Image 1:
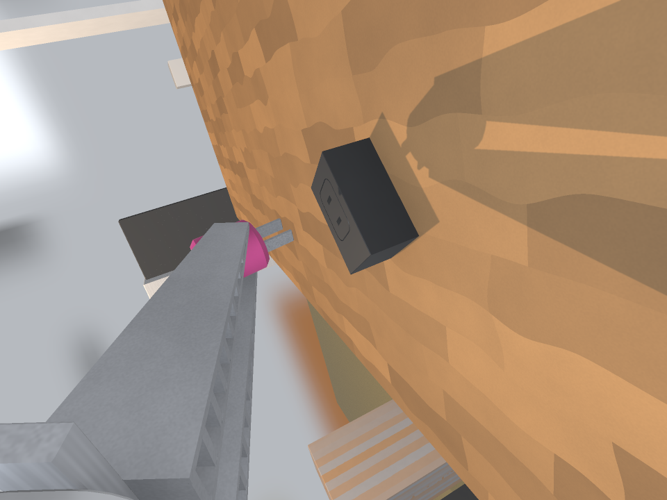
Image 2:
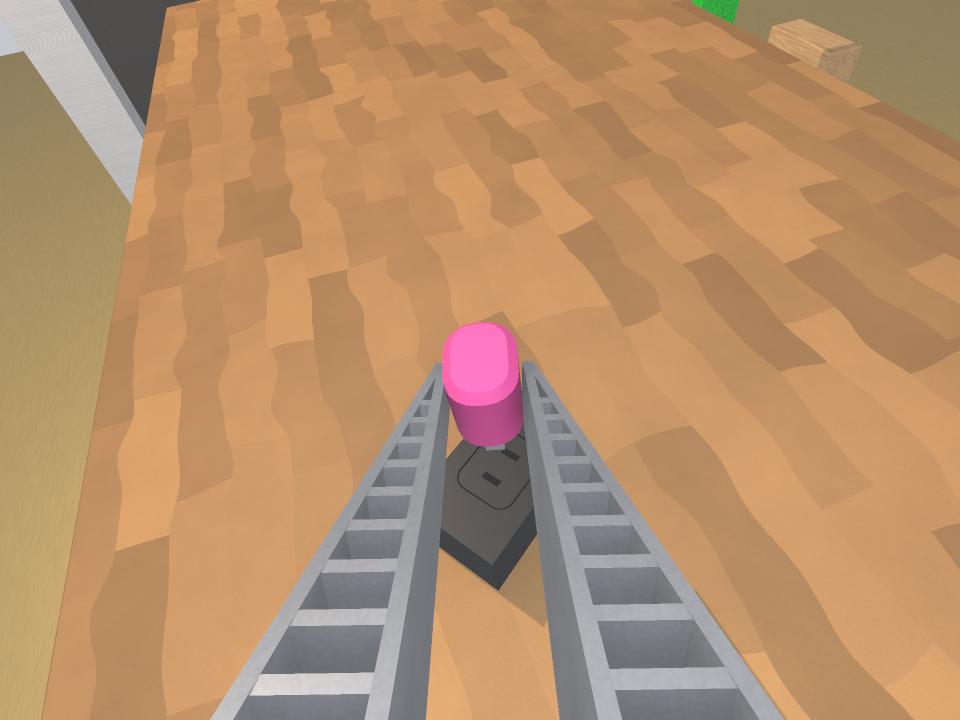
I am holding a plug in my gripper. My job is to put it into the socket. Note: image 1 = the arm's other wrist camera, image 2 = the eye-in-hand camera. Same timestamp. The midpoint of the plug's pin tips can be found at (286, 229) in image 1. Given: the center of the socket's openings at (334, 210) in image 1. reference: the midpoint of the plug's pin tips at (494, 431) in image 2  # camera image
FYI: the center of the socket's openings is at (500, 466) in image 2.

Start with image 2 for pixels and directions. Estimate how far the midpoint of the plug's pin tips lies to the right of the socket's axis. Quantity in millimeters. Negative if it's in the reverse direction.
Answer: -0.3
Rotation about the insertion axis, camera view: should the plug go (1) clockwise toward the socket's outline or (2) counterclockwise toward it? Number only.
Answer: 1
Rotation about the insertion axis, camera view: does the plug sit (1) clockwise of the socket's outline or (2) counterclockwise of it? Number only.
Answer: 2
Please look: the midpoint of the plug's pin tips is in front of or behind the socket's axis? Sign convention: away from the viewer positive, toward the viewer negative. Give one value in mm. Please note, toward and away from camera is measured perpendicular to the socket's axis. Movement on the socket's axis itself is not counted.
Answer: -1.4
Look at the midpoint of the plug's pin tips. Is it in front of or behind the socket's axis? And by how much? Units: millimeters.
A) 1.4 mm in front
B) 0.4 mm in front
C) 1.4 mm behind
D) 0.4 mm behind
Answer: A
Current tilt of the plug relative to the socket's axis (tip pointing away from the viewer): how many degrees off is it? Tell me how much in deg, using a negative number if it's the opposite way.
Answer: 5
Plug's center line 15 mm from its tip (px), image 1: (260, 240)
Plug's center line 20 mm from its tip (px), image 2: (488, 402)
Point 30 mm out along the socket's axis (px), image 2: (494, 424)
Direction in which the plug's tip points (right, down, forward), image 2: [0.12, 0.55, 0.82]
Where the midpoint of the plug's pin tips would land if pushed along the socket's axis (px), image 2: (500, 469)
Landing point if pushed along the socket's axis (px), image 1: (335, 212)
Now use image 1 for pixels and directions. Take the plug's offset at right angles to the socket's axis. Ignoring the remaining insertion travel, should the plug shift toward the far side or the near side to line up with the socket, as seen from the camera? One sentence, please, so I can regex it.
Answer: It should shift toward the far side.
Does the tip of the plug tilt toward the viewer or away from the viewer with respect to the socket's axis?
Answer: Away
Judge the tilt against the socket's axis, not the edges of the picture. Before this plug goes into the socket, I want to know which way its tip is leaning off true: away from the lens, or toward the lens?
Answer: Away from the lens
